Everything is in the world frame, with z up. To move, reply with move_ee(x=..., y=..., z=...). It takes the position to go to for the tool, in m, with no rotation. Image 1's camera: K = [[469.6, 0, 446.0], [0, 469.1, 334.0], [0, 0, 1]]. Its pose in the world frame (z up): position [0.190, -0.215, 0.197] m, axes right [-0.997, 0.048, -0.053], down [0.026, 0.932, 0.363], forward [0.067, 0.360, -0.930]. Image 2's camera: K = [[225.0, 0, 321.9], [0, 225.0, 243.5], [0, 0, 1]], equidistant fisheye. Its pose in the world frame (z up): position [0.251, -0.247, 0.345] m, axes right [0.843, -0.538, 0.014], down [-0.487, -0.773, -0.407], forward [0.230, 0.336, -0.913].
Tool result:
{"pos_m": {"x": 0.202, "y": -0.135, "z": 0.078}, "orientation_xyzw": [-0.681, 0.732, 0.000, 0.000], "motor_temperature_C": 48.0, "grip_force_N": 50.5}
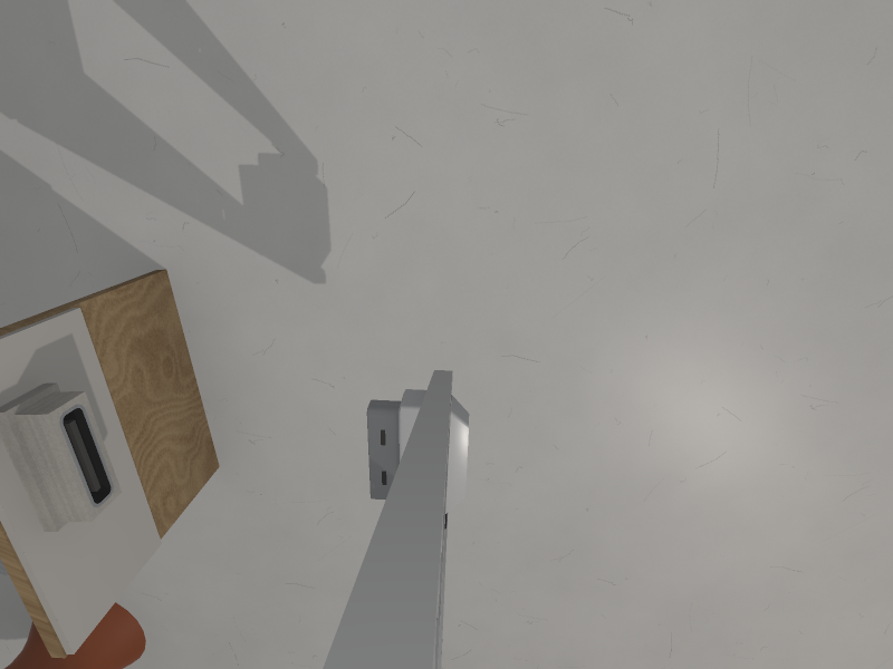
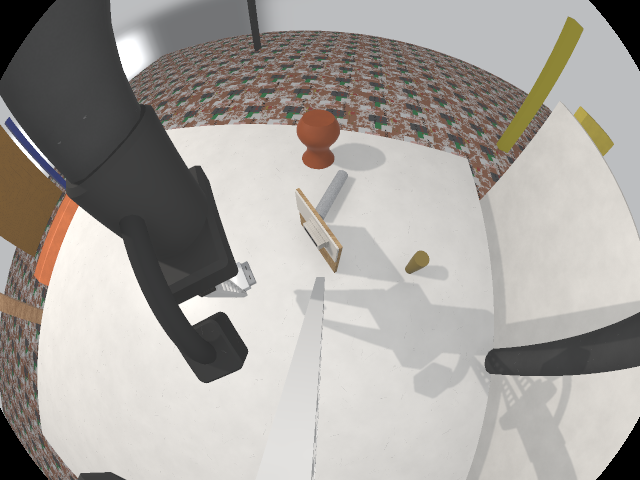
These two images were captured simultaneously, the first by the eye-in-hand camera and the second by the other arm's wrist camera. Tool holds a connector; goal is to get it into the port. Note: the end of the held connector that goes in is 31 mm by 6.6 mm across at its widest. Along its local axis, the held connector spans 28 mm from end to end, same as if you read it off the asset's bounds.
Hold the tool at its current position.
move_ee(x=0.202, y=-0.135, z=0.078)
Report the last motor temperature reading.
48.0 C
